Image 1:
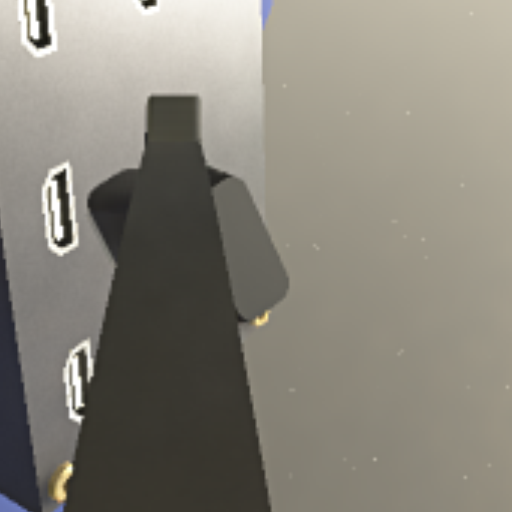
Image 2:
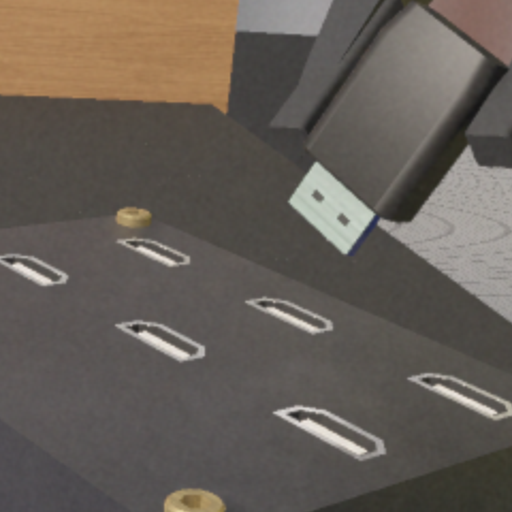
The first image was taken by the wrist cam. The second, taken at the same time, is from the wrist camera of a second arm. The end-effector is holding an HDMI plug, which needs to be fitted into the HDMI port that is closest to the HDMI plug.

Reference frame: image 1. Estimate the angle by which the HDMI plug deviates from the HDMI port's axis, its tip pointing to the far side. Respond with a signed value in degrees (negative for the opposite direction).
26
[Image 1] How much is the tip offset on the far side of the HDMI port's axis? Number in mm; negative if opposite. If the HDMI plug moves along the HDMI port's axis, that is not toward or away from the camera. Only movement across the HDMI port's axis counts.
-3.1
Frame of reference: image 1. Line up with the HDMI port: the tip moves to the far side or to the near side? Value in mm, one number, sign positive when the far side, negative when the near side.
3.1
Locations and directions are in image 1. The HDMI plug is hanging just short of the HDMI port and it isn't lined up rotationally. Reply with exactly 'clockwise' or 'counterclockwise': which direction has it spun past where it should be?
counterclockwise
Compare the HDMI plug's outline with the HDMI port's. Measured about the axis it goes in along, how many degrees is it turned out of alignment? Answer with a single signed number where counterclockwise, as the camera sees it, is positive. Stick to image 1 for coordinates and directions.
+9 degrees
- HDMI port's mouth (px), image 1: (59, 211)
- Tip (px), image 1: (109, 235)
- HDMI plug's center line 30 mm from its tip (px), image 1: (211, 245)
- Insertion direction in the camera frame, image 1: [-0.79, -0.19, 0.58]
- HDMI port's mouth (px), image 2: (293, 314)
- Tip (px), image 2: (322, 229)
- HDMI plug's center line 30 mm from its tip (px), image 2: (433, 75)
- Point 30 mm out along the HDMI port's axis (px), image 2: (317, 136)
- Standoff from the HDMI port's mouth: 14.6 mm
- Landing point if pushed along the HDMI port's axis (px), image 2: (310, 313)
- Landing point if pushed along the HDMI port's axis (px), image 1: (46, 213)
